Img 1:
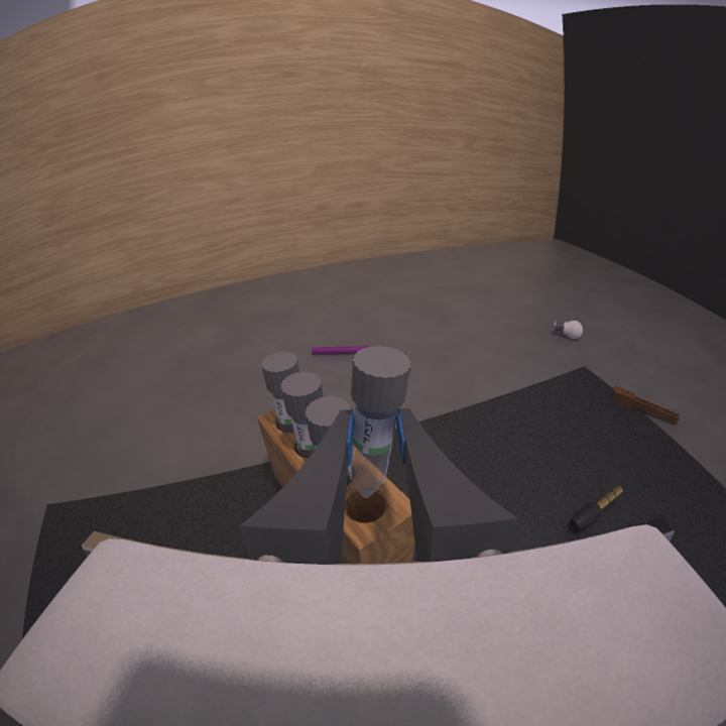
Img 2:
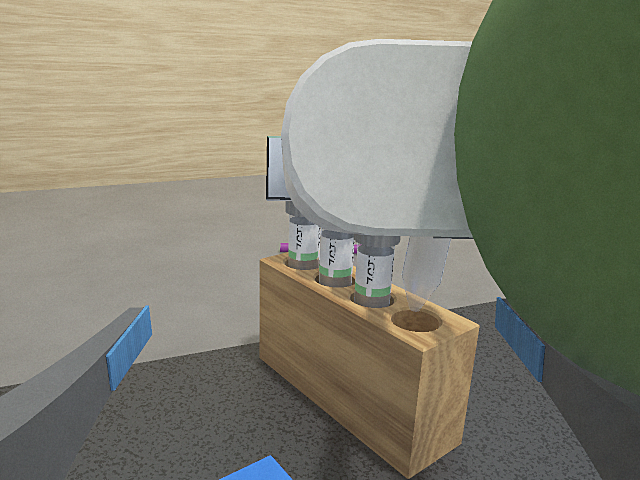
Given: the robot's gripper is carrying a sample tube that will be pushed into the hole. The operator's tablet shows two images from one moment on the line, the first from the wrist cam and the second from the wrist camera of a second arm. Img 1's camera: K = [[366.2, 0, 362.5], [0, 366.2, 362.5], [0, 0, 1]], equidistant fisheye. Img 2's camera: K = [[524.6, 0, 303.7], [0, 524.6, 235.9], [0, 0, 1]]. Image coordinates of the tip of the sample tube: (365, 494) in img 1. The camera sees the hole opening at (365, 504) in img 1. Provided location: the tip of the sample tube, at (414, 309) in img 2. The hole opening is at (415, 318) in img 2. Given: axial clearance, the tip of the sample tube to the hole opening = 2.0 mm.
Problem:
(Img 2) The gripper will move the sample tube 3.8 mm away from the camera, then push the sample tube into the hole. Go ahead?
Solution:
Not yet. That move goes the wrong way. Tilt the sample tube's upper end 6° left, pivoting on its lower end. Shift the sample tube 3.8 mm towards the camera. Then push it straight in.
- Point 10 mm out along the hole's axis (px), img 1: (364, 491)
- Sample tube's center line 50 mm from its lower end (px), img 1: (376, 409)
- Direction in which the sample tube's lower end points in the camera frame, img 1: [-0.07, 0.83, 0.55]
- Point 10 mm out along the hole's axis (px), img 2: (417, 295)
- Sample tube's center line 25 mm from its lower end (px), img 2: (427, 249)
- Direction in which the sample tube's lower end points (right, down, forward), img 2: [-0.13, 0.94, 0.32]
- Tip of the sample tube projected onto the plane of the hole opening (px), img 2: (413, 314)
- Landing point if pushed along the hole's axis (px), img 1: (365, 497)

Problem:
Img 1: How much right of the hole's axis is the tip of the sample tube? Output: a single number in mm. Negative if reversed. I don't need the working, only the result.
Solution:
0.4
